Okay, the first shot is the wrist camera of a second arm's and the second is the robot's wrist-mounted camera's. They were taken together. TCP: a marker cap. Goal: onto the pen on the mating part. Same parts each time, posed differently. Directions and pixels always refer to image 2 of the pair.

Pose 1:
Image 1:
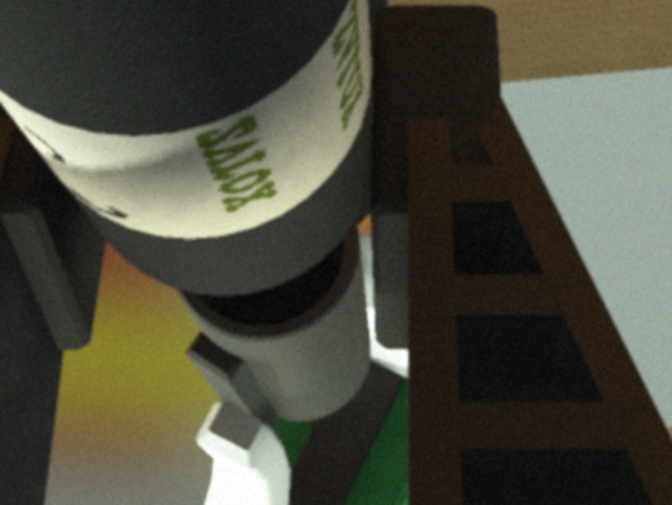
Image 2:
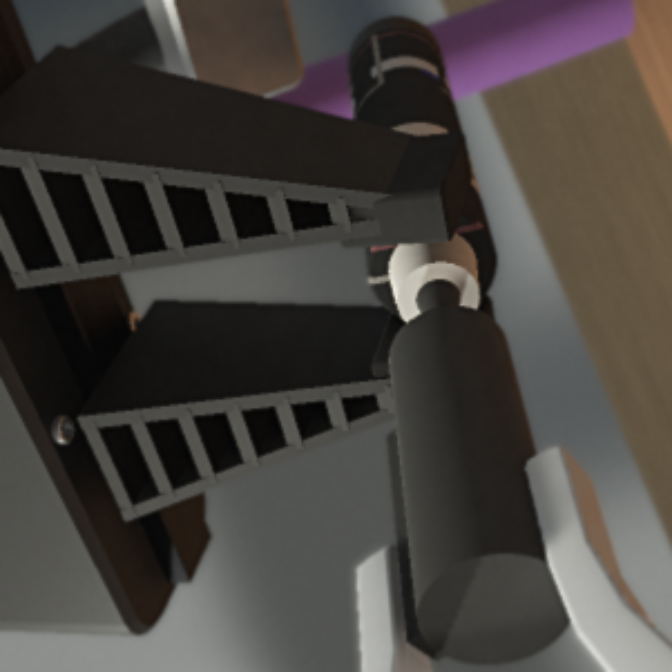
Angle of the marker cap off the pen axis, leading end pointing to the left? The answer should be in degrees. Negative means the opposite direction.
0
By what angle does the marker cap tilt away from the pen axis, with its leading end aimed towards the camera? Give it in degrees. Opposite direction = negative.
0
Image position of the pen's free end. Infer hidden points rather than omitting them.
[442, 320]
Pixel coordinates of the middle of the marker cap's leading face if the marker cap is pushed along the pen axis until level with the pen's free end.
[442, 320]

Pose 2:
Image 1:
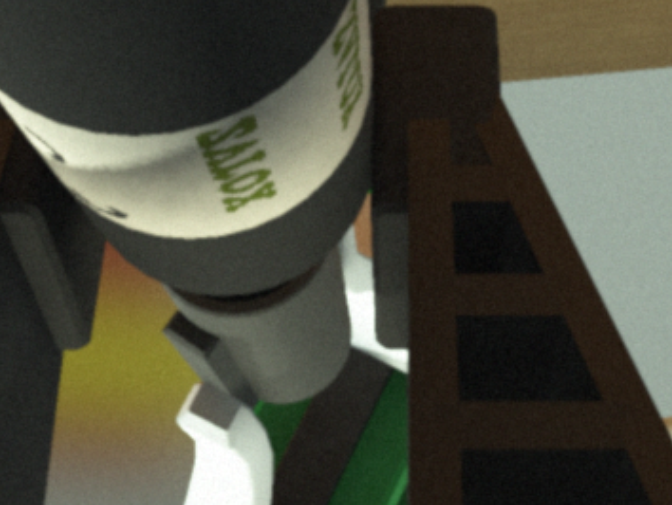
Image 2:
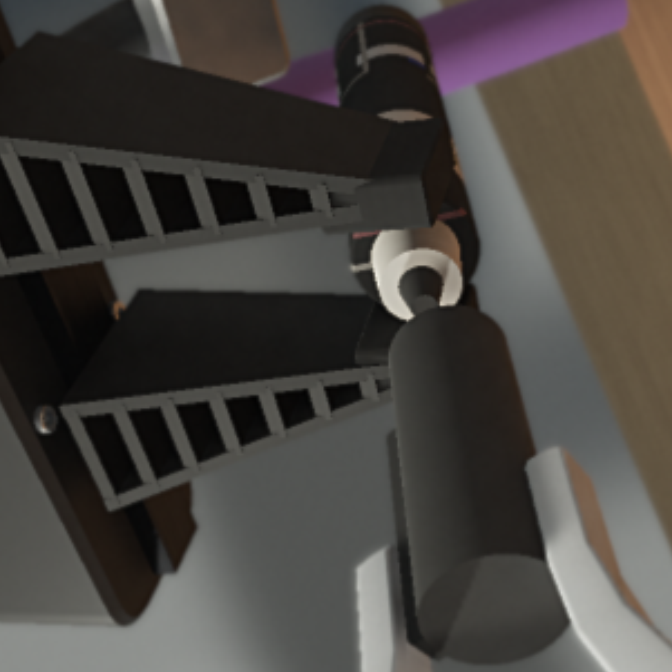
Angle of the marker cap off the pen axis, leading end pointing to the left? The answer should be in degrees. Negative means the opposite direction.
0
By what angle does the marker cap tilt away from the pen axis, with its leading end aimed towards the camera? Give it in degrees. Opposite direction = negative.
0
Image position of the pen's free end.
[424, 307]
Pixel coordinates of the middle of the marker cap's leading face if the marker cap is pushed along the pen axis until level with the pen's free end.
[441, 318]

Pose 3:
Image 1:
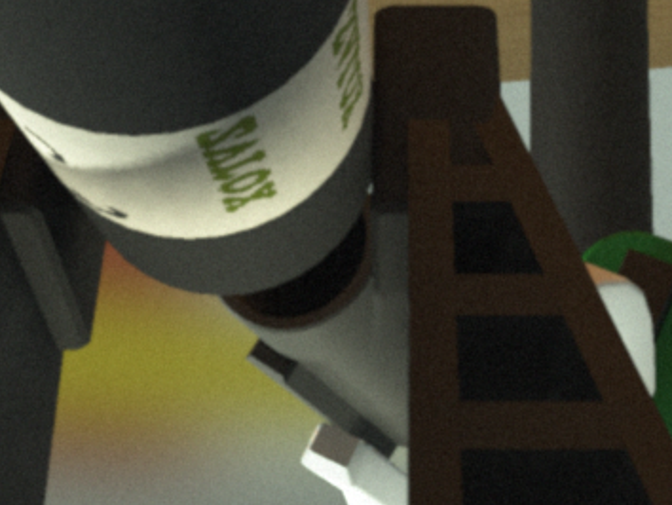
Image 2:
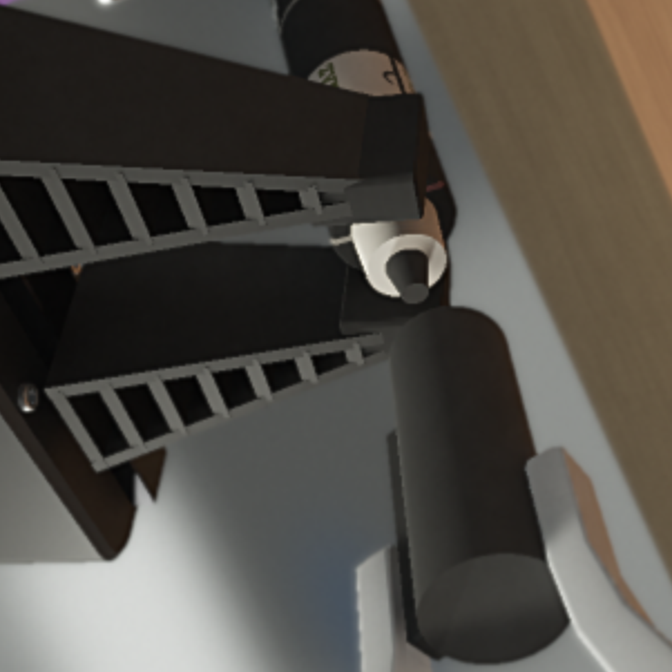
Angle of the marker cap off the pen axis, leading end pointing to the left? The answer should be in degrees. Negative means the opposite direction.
-4
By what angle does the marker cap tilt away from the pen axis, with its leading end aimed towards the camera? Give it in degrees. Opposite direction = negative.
-15
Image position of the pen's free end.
[415, 293]
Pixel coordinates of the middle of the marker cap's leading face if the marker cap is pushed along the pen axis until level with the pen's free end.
[424, 280]

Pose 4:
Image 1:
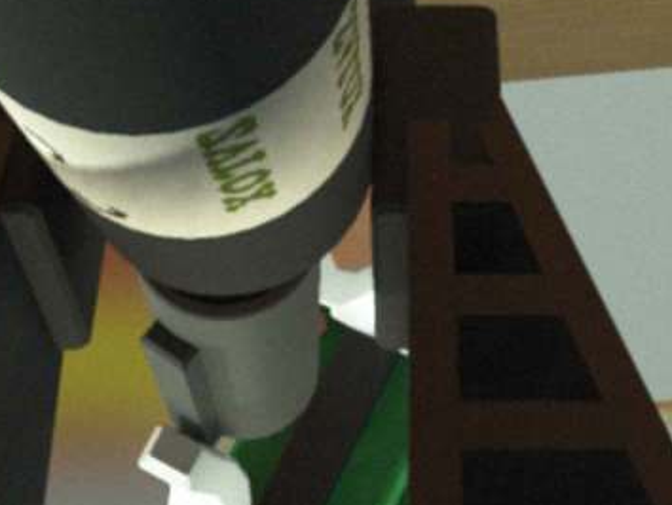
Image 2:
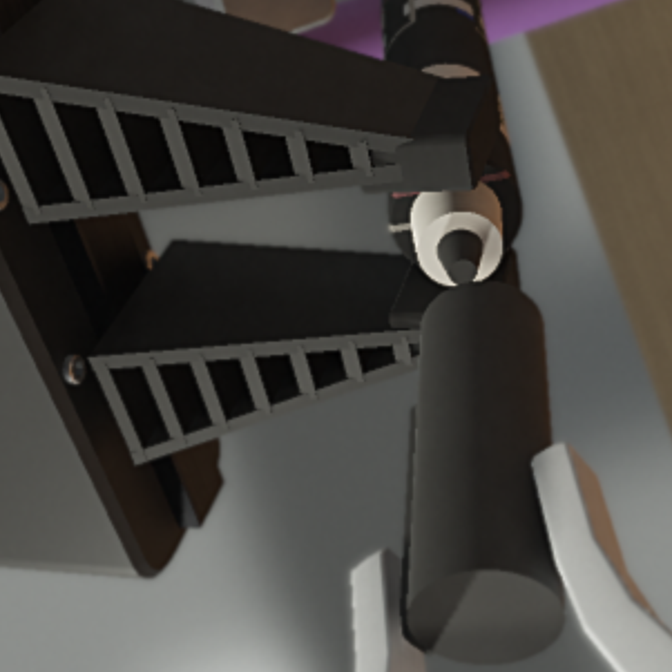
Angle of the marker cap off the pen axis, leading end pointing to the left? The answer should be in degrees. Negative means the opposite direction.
-4
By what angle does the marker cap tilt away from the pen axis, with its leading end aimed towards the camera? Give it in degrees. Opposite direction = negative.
4
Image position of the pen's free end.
[462, 272]
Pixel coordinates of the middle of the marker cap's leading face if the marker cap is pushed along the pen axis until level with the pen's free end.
[477, 290]

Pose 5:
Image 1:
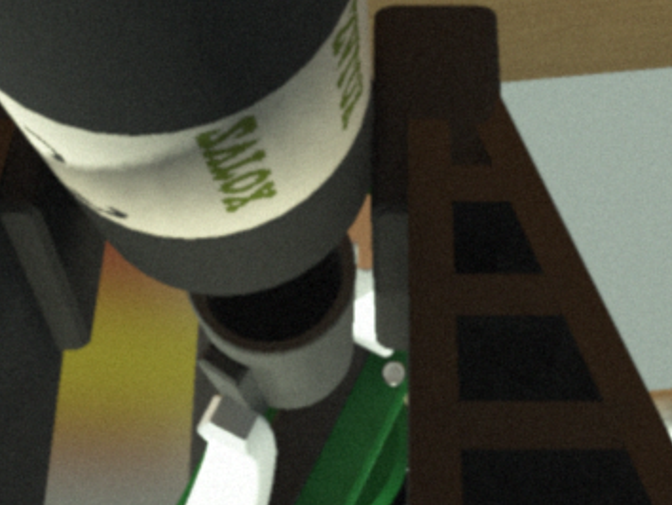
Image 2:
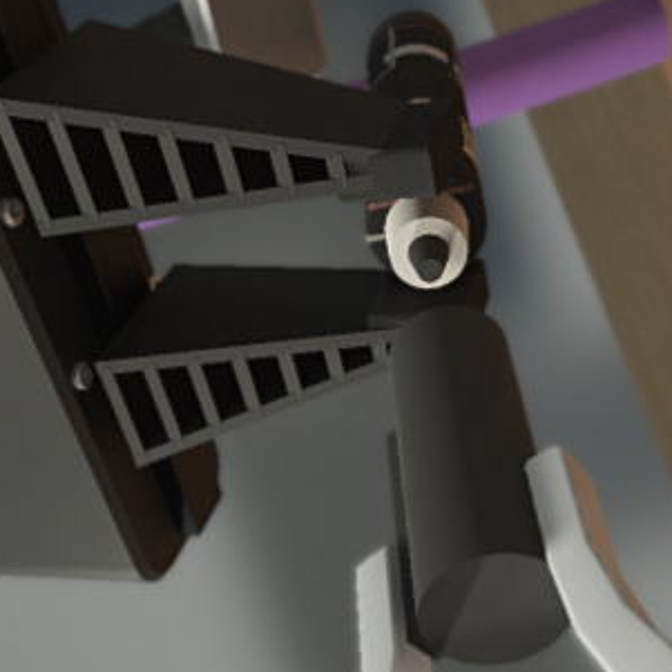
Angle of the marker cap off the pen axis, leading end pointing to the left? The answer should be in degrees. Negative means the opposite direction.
3
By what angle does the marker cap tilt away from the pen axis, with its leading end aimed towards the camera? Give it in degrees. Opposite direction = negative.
2
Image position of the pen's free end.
[430, 271]
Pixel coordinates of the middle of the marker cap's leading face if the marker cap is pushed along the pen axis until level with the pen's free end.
[440, 273]
